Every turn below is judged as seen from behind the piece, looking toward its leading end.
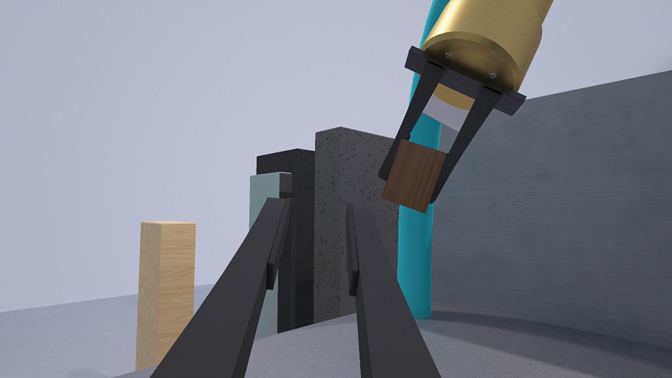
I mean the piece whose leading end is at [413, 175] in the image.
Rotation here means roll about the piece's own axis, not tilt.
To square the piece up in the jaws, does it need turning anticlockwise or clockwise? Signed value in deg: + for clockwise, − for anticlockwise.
-8
